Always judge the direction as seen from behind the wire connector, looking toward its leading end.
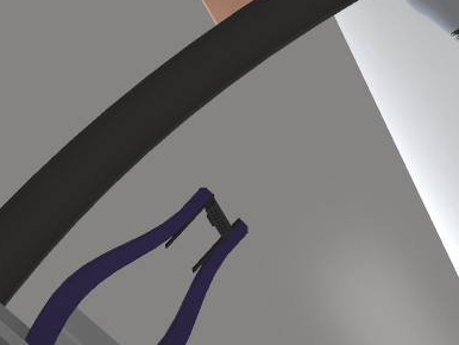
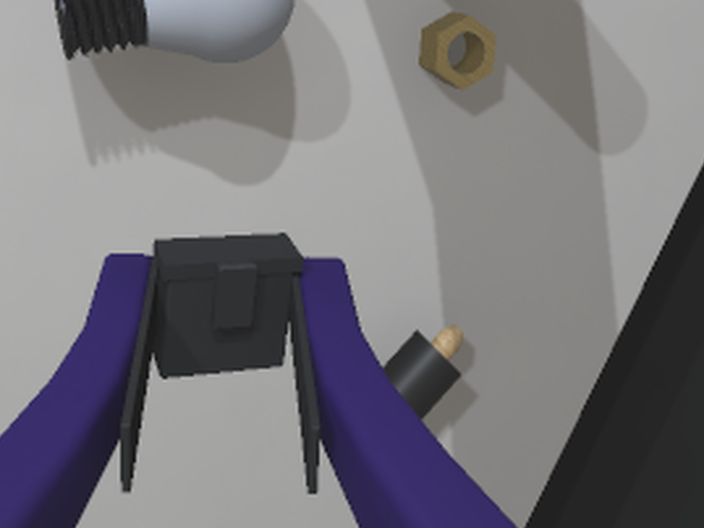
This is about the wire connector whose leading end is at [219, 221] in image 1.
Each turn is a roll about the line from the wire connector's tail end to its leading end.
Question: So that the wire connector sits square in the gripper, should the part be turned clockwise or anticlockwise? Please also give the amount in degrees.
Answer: 16° clockwise
